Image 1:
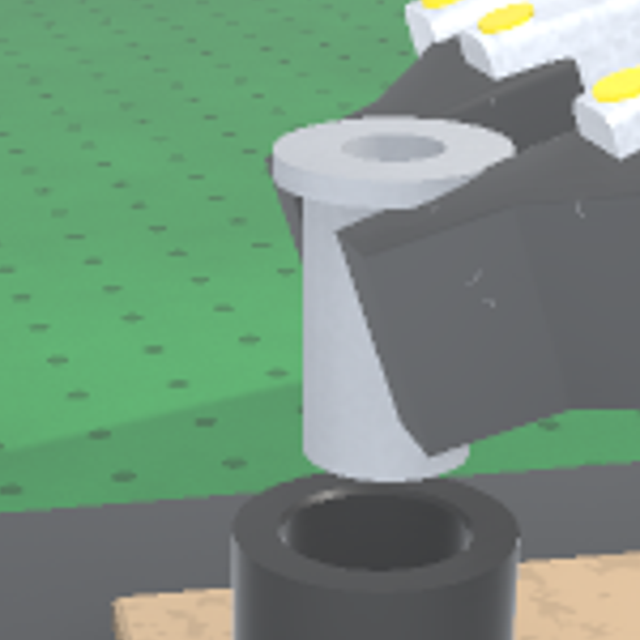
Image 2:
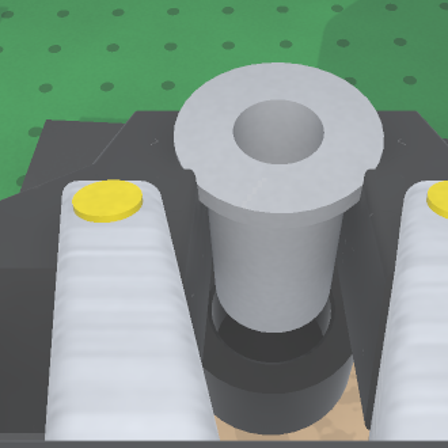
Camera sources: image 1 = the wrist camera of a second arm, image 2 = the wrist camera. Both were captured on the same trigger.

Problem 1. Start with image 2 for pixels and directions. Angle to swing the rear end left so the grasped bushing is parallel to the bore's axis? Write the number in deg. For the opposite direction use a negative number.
0

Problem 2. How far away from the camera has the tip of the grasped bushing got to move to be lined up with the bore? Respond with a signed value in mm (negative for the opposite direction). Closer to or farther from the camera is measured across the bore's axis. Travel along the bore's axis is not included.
0.7

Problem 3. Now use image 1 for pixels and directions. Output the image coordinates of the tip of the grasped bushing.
x=386, y=447

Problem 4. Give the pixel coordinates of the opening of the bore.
x=375, y=526

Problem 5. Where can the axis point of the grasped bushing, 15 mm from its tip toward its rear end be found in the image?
x=390, y=265

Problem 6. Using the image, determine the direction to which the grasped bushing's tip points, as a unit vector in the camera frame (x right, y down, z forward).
[0.02, 0.89, 0.45]

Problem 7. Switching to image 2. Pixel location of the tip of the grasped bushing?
x=272, y=281

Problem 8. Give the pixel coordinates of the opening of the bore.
x=271, y=305

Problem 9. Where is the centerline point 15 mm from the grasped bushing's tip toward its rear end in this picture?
x=276, y=198

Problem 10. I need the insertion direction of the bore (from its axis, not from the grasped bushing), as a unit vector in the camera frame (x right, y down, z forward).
[0.00, 0.59, 0.81]

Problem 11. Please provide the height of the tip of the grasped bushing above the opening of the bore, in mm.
6.8

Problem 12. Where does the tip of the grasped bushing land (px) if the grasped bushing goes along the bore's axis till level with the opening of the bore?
x=271, y=310

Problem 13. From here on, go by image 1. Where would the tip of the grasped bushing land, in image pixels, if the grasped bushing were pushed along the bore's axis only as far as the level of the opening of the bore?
x=384, y=525
